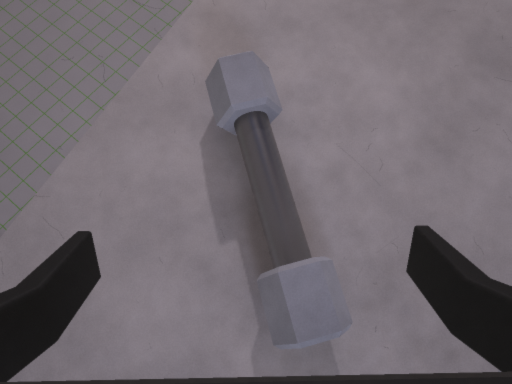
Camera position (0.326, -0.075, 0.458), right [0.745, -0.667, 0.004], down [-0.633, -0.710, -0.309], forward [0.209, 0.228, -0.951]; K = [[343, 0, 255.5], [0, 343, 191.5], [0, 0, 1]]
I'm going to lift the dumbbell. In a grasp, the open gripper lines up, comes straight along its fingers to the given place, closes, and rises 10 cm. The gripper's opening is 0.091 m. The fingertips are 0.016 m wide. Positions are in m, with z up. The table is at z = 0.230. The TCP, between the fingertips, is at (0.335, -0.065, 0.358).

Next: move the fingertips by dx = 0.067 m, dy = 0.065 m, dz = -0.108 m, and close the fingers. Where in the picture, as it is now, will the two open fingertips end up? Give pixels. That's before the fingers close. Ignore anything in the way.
(196, 136) and (331, 134)

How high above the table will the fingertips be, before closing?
0.020 m

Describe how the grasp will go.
It swings in the fingers, since they grip too far from its center of mass.
